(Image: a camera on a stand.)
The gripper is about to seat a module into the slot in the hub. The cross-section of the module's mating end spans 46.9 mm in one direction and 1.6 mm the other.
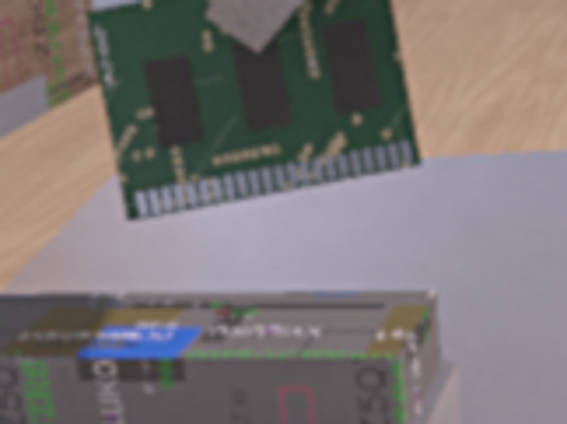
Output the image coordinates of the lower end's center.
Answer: (274, 193)
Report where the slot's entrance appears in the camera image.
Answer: (230, 305)
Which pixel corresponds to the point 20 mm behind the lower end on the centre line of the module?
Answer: (249, 65)
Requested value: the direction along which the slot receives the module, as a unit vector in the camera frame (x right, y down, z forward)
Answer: [0.08, 0.93, 0.35]
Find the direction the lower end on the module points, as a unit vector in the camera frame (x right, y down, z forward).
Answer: [0.19, 0.98, 0.09]
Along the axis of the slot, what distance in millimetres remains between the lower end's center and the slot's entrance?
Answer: 14 mm
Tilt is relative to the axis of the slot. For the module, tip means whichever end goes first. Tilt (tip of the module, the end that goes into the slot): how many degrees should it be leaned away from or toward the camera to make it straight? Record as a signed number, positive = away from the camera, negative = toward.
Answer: 16°
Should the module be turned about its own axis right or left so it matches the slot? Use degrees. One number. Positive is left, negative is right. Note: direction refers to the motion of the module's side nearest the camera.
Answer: 11
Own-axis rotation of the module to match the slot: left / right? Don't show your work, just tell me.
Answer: Left
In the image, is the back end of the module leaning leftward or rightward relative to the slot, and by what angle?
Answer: Leftward, 5°
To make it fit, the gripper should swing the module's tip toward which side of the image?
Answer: Left
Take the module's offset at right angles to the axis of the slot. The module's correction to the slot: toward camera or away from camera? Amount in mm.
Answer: Toward camera, 11 mm.
